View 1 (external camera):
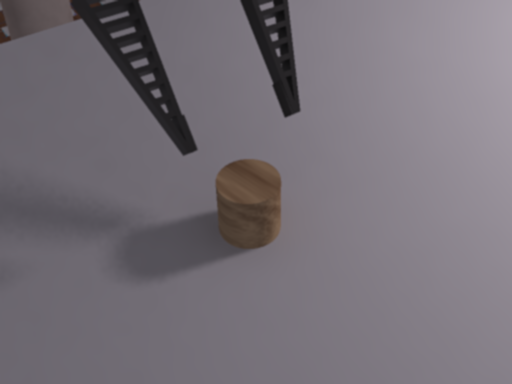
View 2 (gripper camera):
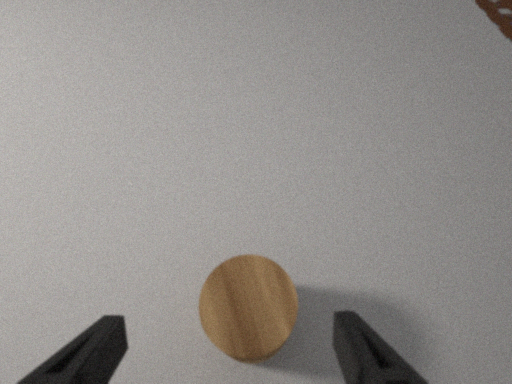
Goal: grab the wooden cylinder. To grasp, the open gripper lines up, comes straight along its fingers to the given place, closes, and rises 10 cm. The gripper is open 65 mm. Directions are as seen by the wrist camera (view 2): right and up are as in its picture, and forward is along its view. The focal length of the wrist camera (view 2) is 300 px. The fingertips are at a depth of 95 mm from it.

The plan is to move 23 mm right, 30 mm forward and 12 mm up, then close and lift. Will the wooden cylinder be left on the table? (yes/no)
yes
